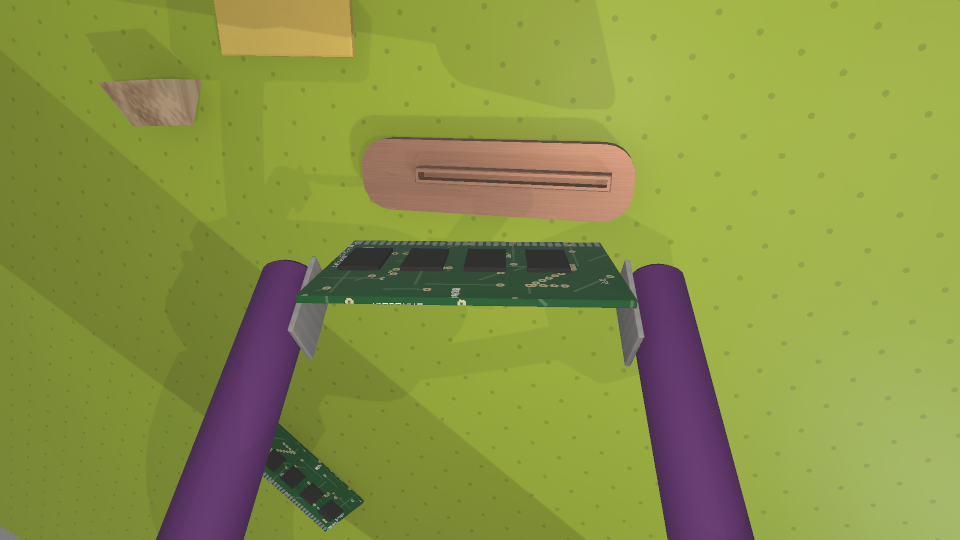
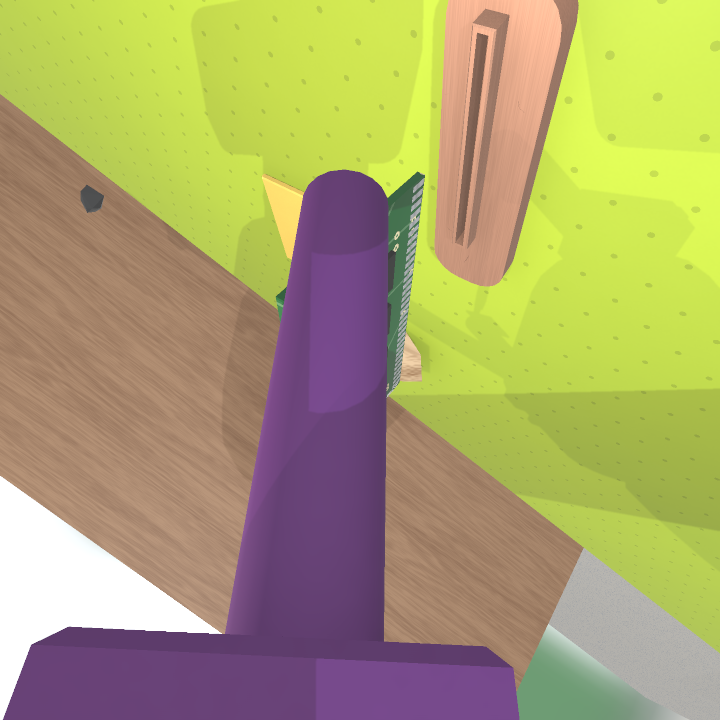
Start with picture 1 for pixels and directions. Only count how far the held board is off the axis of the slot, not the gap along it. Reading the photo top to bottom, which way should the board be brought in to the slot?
Toward the top

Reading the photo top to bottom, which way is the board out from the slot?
Toward the bottom

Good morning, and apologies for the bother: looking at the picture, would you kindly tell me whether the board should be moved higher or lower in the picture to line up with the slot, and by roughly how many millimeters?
Higher, by 9 mm

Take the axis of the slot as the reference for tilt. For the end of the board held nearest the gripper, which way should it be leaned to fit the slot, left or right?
left
